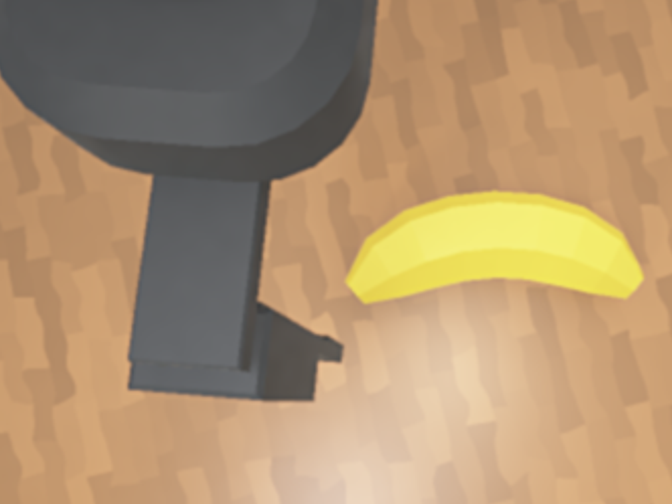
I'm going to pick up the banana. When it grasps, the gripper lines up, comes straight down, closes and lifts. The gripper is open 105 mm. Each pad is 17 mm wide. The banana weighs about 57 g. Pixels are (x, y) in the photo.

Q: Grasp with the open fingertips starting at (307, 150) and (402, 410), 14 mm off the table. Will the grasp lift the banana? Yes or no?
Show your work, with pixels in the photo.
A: Way in: clear.
The fingers overlap it by 6 mm from their tips.
They meet a corner or a slope.
That's too steep for friction to hold.
Answer: No
